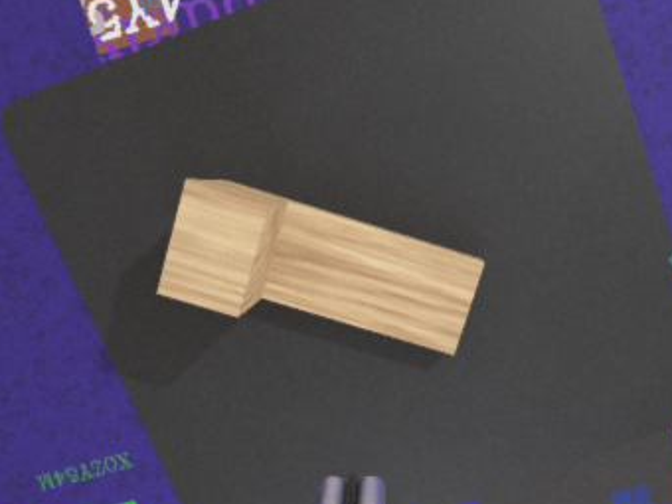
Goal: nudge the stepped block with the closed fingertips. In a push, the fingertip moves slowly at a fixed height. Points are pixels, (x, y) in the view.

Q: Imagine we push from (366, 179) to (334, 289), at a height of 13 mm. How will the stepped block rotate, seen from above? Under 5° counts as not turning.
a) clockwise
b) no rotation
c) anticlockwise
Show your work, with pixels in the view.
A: In the view, it goes mostly down.
The center of mass is at (295, 258).
The push's line passes right of the center of mass.
Pushing down, right of the center of mass, turns it clockwise.
Answer: a
